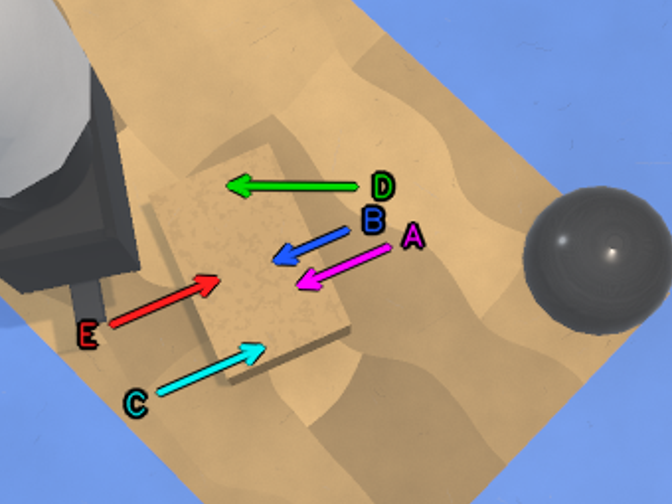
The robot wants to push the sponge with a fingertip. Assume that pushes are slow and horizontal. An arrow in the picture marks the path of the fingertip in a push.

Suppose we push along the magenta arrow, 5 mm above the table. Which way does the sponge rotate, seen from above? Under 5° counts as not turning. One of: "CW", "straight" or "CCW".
CW
